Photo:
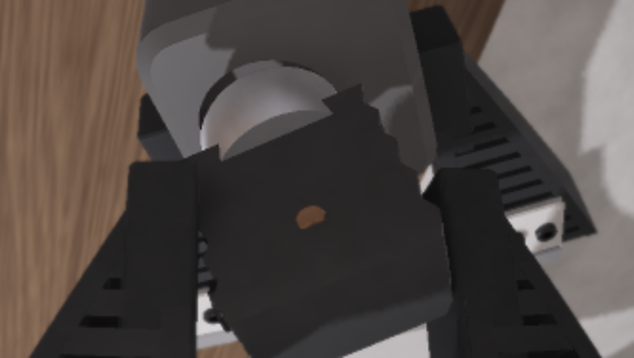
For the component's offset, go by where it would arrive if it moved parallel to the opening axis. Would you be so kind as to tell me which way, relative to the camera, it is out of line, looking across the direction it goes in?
Toward the camera
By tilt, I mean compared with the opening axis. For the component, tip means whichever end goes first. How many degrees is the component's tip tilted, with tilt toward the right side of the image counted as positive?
-11°
